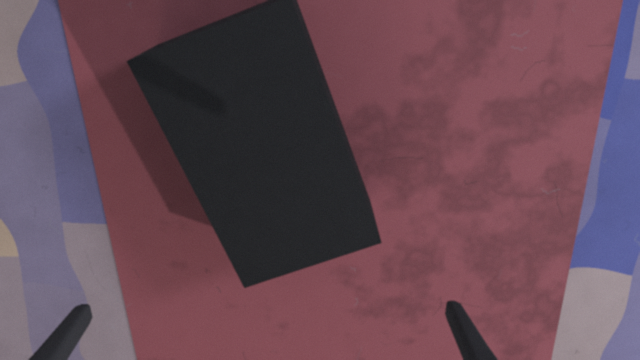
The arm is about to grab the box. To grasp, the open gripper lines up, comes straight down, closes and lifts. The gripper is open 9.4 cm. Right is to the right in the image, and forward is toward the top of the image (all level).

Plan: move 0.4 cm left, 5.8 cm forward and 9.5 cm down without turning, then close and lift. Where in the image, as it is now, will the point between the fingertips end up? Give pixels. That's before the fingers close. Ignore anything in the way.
(270, 37)

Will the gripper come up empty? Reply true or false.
true
